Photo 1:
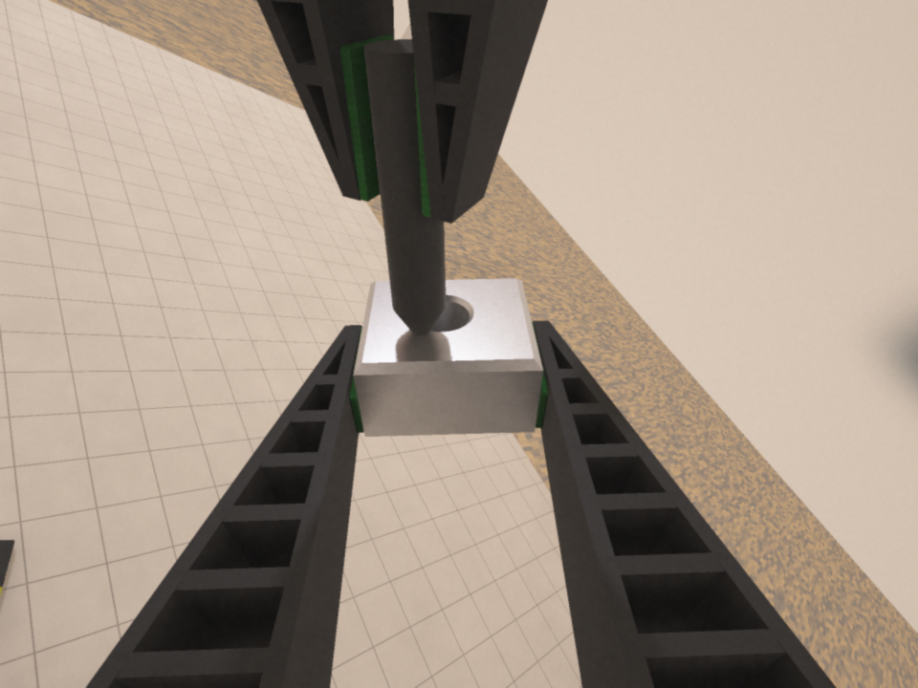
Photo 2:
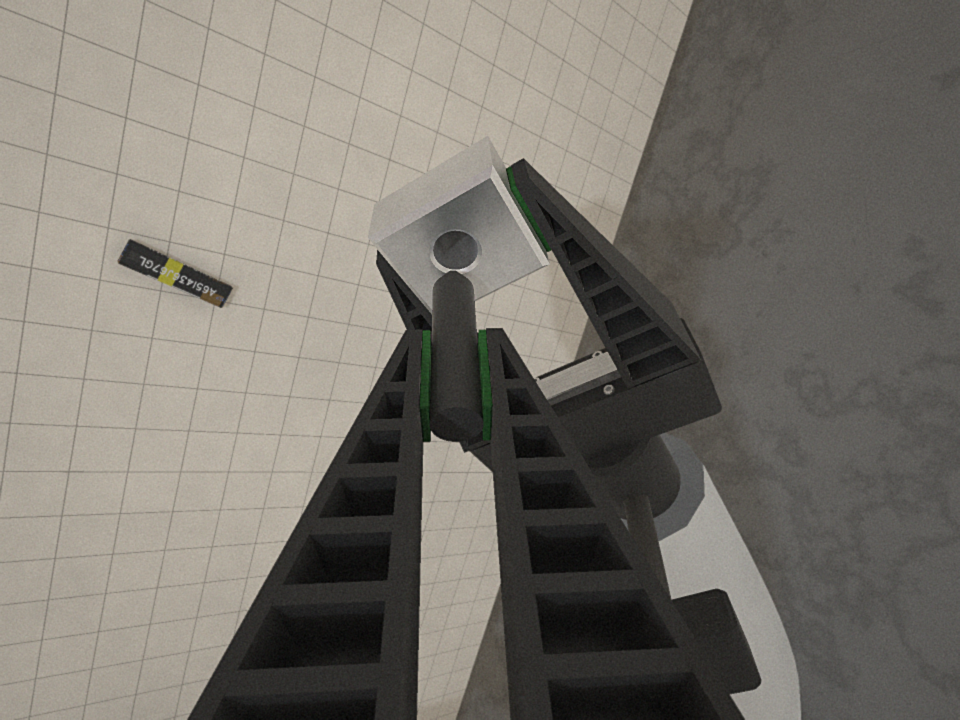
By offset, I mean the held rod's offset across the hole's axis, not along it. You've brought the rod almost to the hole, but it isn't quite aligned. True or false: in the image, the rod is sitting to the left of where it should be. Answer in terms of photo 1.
True
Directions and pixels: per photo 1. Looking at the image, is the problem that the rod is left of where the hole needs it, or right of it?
It's left of it.
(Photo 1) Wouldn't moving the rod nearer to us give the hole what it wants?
No
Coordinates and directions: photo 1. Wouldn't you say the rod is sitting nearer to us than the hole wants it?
Yes
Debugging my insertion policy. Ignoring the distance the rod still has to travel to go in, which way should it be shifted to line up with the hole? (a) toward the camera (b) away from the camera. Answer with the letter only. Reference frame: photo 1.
b
